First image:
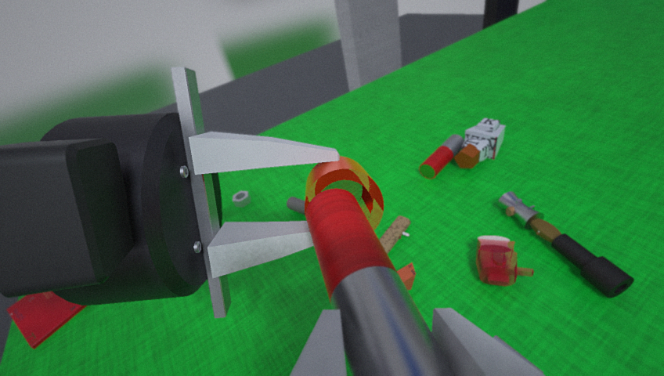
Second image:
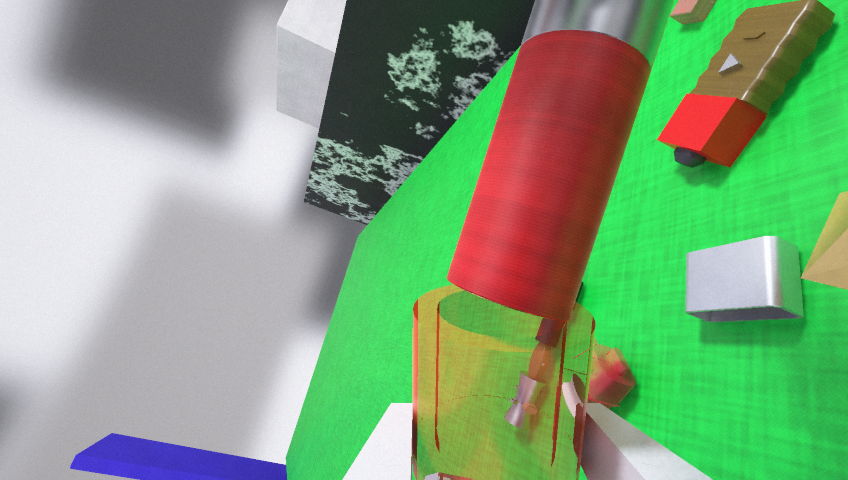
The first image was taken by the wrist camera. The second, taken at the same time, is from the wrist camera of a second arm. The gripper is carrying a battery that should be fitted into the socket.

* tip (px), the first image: [331, 211]
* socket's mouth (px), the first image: [344, 208]
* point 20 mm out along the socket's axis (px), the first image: [350, 226]
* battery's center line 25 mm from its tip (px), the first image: [350, 255]
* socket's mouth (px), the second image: [500, 309]
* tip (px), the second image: [505, 299]
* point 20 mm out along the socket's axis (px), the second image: [506, 201]
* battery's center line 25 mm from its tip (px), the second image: [551, 157]
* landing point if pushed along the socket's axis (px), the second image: [503, 321]
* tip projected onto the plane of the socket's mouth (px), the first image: [331, 207]
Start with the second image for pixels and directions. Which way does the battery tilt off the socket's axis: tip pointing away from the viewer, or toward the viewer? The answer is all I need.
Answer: toward
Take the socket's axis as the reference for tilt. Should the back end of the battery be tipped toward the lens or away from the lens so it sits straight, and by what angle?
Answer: Toward the lens, 14°
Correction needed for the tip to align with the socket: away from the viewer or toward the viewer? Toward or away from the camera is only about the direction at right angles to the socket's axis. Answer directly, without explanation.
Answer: away
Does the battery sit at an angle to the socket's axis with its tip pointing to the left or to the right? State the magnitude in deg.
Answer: 14° left
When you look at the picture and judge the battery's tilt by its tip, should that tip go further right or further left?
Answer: The tip should go further right.
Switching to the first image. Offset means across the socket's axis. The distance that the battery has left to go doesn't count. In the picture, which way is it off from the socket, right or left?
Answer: left
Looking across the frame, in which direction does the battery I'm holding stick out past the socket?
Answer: To the left.
